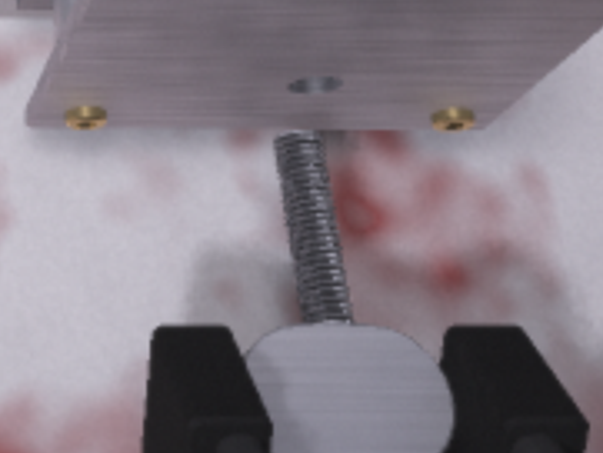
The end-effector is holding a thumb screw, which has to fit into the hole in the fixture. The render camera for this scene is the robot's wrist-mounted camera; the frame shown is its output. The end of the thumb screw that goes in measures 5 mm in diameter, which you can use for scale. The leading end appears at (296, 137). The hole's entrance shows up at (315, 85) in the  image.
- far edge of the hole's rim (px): (316, 93)
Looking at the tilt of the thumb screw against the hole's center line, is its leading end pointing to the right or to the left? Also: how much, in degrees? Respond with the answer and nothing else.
left, 1 deg
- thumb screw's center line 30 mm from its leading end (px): (349, 446)
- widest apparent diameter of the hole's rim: 55 px
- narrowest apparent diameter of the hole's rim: 17 px
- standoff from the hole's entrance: 5 mm
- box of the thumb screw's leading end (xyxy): [272, 128, 321, 146]
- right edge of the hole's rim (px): (342, 82)
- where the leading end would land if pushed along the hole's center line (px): (290, 90)
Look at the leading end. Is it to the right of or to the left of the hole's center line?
left
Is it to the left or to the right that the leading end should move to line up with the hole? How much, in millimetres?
right, 2 mm
